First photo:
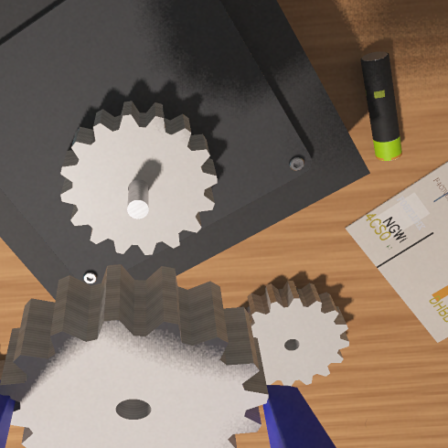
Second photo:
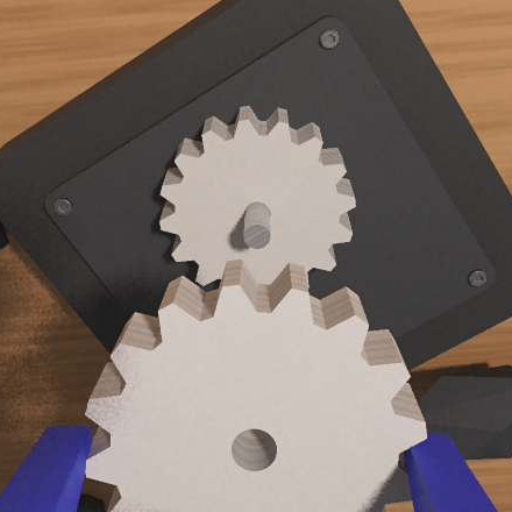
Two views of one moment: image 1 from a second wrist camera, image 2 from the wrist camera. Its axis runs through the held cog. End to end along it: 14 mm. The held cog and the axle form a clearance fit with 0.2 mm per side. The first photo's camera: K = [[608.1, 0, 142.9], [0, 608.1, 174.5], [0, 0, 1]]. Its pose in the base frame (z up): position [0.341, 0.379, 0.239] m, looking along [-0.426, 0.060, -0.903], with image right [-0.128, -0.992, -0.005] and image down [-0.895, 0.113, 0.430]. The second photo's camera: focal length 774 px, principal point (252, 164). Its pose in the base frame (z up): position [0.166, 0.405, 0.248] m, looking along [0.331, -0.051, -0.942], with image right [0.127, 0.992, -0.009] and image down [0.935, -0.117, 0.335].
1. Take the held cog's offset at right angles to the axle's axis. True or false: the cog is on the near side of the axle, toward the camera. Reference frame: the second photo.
False
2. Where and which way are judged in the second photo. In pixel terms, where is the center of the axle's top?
(257, 236)
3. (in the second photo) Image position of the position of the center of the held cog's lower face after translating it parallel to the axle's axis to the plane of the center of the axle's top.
(256, 241)
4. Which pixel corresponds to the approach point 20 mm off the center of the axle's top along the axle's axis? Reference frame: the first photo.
(137, 242)
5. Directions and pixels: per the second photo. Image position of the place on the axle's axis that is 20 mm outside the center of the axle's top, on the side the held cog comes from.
(256, 273)
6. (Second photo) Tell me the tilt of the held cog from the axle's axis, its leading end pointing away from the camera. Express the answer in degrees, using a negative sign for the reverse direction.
+10
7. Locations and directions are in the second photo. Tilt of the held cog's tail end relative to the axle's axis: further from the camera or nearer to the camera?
nearer
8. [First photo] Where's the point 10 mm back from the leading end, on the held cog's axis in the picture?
(133, 393)
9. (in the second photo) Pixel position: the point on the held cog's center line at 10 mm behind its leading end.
(254, 437)
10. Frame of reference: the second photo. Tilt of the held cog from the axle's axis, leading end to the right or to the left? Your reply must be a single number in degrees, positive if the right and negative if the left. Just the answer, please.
0
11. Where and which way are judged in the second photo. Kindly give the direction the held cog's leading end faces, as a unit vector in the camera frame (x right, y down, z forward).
[0.02, -0.16, 0.99]
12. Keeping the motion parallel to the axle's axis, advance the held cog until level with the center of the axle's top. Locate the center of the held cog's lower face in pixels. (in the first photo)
(138, 205)
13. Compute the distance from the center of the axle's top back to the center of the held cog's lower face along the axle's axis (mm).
67.5 mm
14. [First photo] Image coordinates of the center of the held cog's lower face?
(134, 352)
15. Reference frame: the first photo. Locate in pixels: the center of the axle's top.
(137, 209)
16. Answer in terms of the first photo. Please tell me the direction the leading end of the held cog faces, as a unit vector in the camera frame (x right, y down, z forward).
[0.00, -0.59, 0.81]
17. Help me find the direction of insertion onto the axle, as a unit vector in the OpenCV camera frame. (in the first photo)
[0.00, -0.43, 0.90]
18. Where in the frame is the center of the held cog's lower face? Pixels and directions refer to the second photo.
(255, 408)
